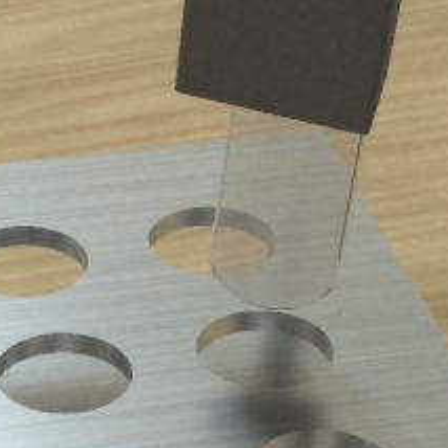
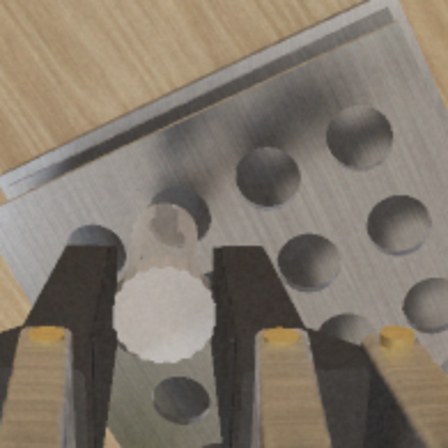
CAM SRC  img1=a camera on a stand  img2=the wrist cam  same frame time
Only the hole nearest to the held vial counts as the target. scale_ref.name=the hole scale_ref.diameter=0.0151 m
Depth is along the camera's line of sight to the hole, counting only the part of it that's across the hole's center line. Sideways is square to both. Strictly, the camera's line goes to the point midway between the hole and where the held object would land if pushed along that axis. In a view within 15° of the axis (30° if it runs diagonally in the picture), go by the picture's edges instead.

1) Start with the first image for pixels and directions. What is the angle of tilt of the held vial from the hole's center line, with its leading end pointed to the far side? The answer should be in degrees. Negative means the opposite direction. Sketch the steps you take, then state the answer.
If it were straight, the held vial would be seen about 57° from end-on
It's seen about 47° from end-on
Its back end leans 57 - 47 = 10° to the near side, so its leading end points to the far side
Answer: 10
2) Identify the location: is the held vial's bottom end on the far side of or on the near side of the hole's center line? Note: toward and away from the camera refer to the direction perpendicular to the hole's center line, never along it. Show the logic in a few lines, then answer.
The first image: leading end at [273, 268], hole at [264, 348]
The second image: leading end at [164, 233], hole at [178, 218]
Let g be the gap along the axis, d the offset away from the first image's camera, and s the offset to the right in the first image
s ≈ 0.4 mm
In the first image it looks 8.8 mm out along the axis: 0.82 g + 0.57 d = 8.8
In the second image it looks -1.6 mm across the axis (right is positive): -0.87 d - 0.5 s = -1.6
Solving: g = 9.6 mm, d = 1.6 mm
Answer: far side
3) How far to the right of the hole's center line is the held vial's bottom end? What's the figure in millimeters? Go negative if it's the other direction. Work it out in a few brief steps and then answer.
Leading end at [273, 268], hole at [264, 348]
Gap along the axis ≈ 9.6 mm
Pushed straight in, it lands at [269, 340]
Its miss has a component of 3.9 px right
Scale that way ≈ 9.1 px/mm
Offset = 3.9 / 9.1 = 0.4 mm
Answer: 0.4
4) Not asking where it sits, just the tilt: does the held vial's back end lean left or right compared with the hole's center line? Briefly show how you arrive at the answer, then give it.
Leading end at [273, 268]
10 mm back along its center line: [284, 201]
If it were straight, that would be at [278, 190]
The difference has a component of 7.1 px right
At about 9.44 px/mm, that's 7.1 / 9.44 = 0.8 mm
Its back end leans asin(0.8 / 10) = 5° that way, so its leading end points left
Answer: right
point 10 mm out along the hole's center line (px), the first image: [269, 273]
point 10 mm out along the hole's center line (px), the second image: [171, 234]
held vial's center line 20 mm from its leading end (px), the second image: [164, 262]
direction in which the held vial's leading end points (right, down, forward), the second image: [0.01, -0.20, 0.98]
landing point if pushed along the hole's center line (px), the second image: [171, 217]
